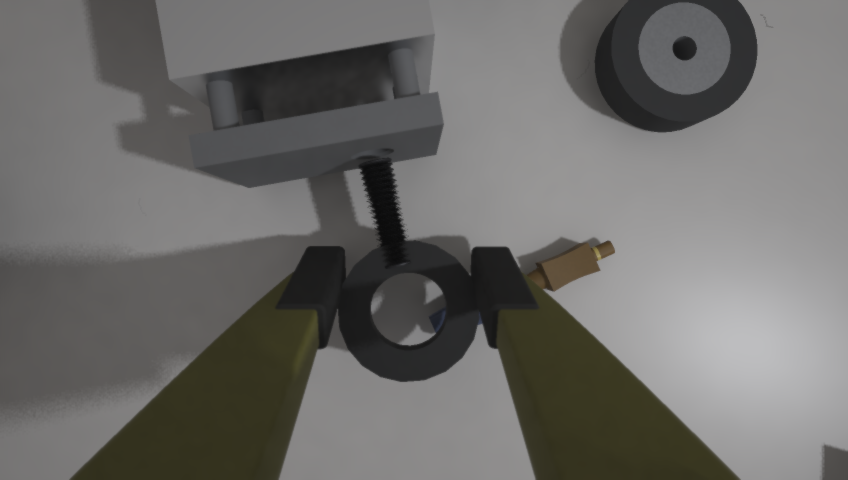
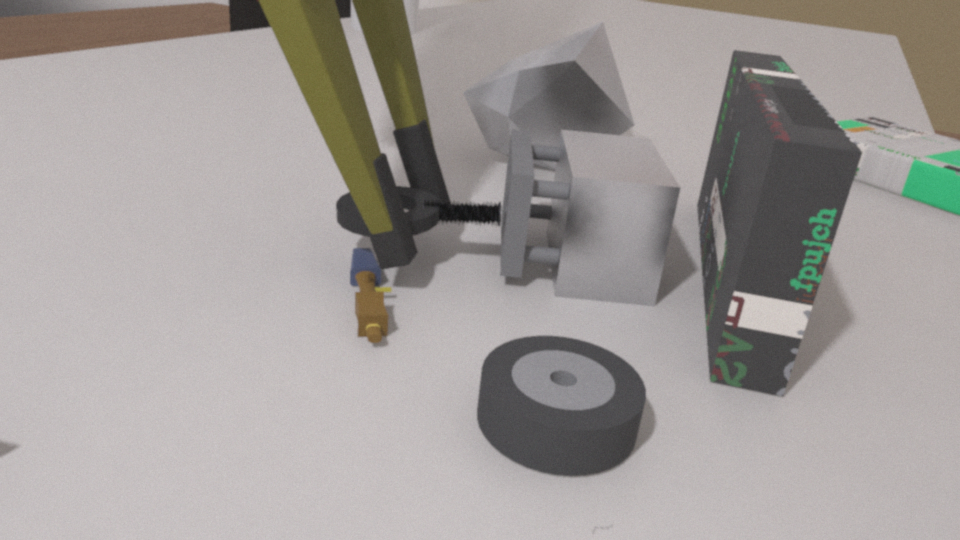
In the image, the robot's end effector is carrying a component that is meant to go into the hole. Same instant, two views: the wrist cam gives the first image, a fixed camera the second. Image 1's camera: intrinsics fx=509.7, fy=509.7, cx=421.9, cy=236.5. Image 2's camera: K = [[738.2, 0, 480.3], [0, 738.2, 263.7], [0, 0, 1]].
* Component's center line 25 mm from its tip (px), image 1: [399, 269]
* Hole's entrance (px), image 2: [505, 210]
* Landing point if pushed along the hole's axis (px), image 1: [373, 155]

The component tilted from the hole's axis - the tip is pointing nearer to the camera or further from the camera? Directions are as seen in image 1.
Nearer

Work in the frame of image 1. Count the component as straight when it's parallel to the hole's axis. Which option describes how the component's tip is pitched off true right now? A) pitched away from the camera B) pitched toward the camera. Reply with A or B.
B
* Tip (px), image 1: [374, 161]
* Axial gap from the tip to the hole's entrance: 1.5 mm
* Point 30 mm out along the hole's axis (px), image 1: [396, 287]
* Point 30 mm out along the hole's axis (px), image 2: [408, 200]
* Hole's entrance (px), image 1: [372, 154]
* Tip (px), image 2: [500, 214]

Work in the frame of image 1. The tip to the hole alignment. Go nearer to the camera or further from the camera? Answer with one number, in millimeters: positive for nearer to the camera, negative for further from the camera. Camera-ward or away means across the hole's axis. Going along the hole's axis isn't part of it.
1.5
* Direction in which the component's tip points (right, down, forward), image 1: [-0.22, -0.97, -0.04]
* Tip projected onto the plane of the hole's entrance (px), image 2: [505, 214]

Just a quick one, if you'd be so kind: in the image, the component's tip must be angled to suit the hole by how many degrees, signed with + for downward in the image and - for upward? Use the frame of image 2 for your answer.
+4°

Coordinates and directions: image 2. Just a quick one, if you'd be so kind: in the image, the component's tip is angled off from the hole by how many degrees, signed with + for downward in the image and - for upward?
-4°
